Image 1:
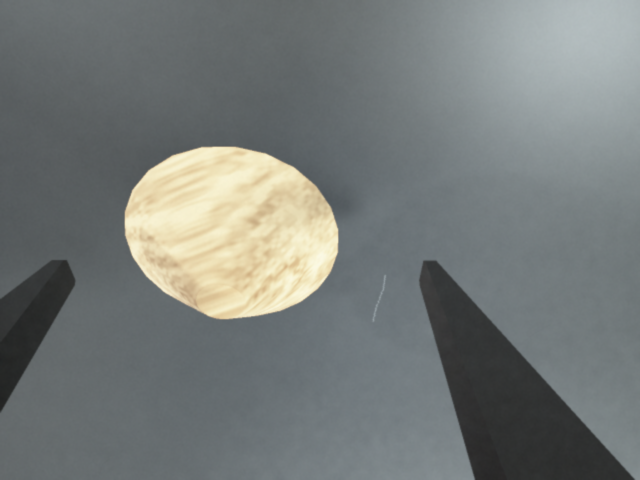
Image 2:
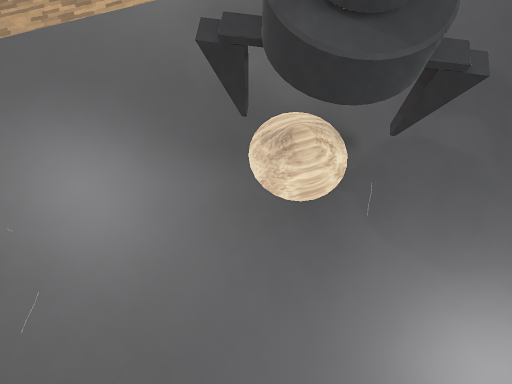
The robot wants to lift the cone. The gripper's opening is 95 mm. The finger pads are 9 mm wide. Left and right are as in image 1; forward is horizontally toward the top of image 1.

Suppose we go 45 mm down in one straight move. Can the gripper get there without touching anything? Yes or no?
No
